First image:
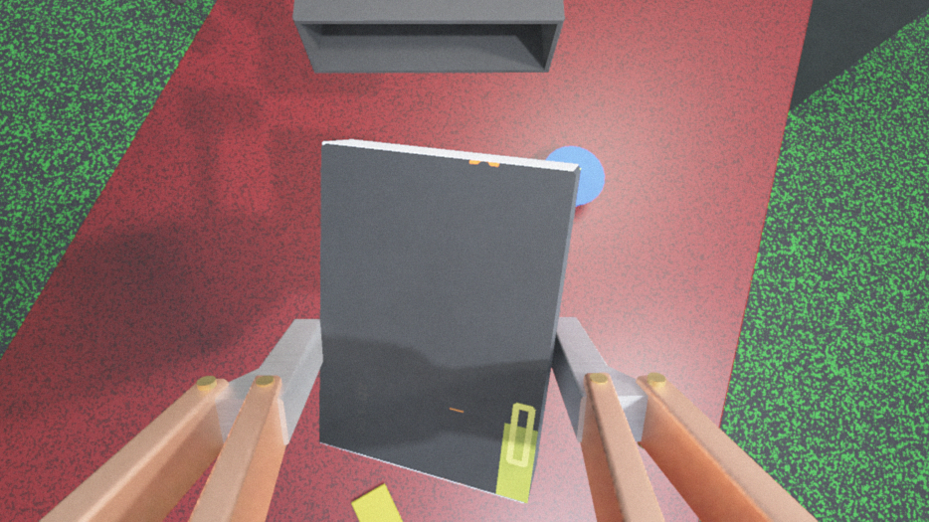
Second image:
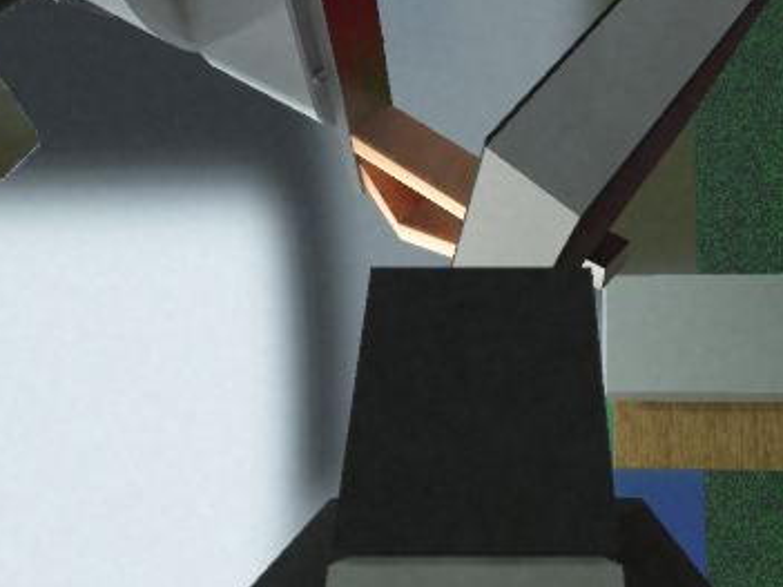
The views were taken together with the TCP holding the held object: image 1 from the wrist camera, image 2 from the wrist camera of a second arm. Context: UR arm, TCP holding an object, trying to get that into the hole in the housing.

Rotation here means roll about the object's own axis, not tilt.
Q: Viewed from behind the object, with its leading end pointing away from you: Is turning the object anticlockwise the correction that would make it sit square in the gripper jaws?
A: No
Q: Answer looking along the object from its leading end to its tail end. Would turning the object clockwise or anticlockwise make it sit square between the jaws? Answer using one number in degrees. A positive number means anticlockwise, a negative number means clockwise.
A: 18
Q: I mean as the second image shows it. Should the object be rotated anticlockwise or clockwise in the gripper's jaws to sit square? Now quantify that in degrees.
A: 18° anticlockwise
